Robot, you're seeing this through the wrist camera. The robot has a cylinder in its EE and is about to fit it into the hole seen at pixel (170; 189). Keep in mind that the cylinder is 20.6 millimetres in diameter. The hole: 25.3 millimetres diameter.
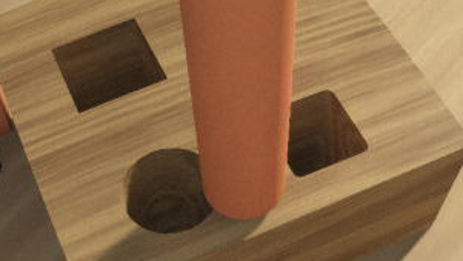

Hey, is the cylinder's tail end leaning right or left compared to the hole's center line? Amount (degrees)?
1 degree left
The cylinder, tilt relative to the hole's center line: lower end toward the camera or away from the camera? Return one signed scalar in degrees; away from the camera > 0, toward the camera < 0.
0
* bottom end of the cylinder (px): [243, 183]
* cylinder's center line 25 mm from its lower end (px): [242, 126]
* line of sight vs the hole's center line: 30 degrees
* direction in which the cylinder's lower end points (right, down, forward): [0.03, 0.40, 0.92]
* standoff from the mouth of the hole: 3 mm
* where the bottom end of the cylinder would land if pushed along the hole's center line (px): [243, 188]
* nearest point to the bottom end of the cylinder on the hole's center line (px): [169, 183]
